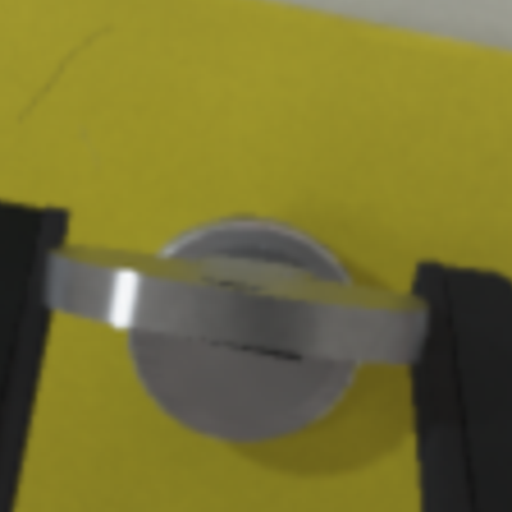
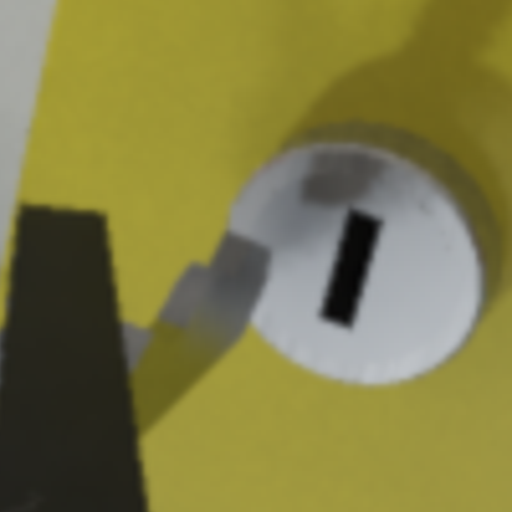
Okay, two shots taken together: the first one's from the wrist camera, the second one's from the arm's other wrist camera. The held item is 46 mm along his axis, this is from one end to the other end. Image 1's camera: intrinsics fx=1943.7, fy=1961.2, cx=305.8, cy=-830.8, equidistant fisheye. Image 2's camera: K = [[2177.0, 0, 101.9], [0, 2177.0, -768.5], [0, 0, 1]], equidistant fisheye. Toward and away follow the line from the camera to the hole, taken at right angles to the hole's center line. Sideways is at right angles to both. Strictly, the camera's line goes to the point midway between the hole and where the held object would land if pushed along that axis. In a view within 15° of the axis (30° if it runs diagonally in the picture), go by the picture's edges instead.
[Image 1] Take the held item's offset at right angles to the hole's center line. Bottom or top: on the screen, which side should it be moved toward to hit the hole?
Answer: bottom
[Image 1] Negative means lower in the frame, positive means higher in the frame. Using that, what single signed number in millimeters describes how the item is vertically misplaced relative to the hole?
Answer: +6 mm
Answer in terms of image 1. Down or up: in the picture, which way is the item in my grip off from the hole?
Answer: up
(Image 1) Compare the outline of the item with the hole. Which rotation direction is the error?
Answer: Counterclockwise
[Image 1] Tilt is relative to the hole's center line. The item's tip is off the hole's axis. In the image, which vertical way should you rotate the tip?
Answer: Up
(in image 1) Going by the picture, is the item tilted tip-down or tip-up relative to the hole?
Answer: tip-down
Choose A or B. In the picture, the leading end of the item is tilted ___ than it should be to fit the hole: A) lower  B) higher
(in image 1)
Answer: A
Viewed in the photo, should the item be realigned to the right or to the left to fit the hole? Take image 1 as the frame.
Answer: Left
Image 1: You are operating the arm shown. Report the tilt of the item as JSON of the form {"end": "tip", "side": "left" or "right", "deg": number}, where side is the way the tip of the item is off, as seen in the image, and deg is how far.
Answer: {"end": "tip", "side": "right", "deg": 5}
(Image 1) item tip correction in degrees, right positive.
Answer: -5
